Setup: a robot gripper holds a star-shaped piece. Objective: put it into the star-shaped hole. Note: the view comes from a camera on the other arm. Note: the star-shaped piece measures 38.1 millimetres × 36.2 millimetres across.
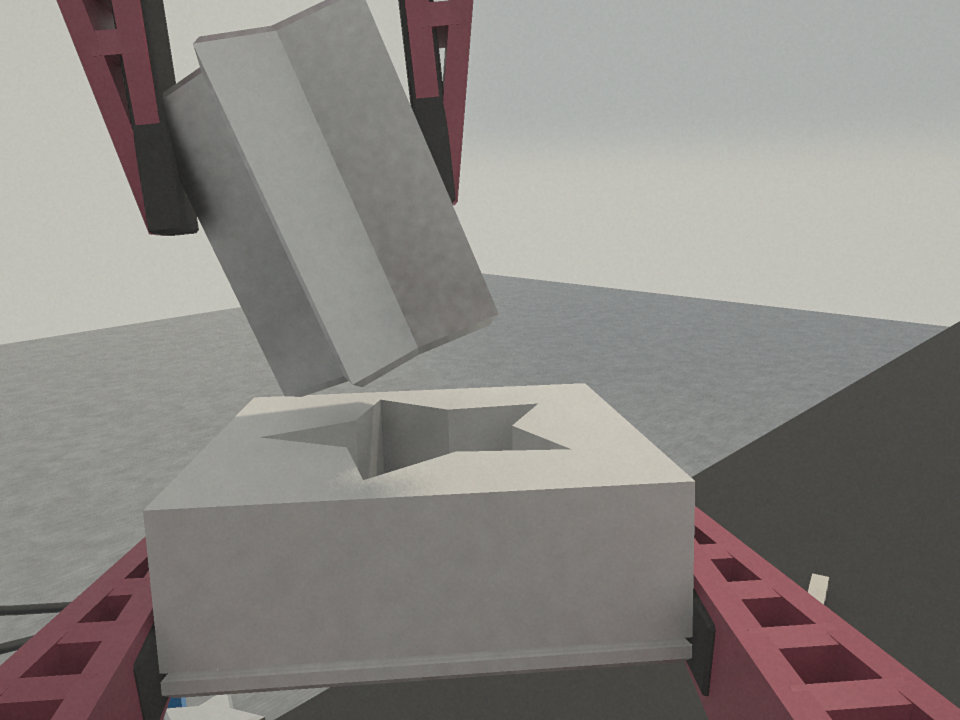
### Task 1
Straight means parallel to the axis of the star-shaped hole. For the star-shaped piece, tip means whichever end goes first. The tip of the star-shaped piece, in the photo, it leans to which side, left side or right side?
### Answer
right

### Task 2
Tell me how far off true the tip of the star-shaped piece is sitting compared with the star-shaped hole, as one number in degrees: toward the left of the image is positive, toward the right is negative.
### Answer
-22°

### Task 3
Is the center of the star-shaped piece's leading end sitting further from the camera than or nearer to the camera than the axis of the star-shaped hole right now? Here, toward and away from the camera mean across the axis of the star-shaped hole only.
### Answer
further

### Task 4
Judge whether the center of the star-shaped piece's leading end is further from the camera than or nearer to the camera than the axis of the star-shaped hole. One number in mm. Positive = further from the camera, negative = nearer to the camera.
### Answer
6
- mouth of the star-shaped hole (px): [423, 429]
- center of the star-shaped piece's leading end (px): [402, 353]
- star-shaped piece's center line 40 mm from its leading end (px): [294, 114]
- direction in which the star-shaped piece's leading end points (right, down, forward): [0.39, 0.90, 0.17]
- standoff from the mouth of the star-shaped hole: 11 mm
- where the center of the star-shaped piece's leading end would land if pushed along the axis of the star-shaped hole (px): [405, 421]
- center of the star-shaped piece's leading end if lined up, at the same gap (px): [420, 358]
